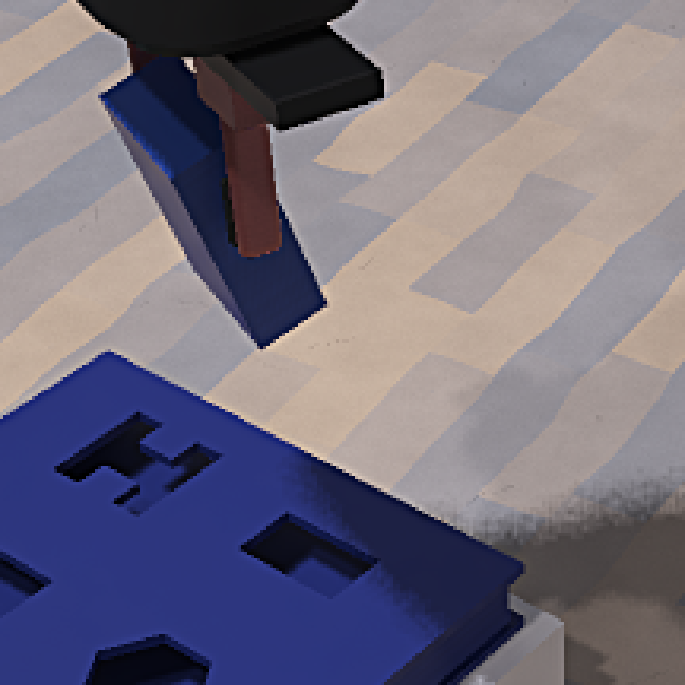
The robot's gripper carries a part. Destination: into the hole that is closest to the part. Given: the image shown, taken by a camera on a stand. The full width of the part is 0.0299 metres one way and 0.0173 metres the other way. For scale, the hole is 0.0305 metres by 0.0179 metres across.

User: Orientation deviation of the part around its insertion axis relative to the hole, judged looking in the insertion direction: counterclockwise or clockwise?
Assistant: clockwise
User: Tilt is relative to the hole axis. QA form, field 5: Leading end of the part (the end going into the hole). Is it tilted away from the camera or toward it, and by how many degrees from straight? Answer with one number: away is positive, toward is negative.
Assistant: 14°
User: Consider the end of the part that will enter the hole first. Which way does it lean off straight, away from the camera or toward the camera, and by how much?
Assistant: Away from the camera, 14°
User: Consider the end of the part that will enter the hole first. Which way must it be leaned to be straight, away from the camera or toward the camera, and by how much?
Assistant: Toward the camera, 14°
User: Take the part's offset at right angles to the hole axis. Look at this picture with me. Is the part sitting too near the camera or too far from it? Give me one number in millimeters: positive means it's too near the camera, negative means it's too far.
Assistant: +6.3 mm
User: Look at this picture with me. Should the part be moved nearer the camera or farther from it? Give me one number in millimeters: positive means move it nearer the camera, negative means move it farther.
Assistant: -6.3 mm
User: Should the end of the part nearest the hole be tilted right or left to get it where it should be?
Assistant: left
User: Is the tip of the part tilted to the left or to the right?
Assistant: The tip is tilted to the right.
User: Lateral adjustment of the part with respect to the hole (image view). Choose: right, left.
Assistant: Right
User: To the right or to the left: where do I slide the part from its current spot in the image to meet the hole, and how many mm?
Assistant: To the right, 4.1 mm
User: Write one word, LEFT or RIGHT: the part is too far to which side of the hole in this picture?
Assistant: LEFT
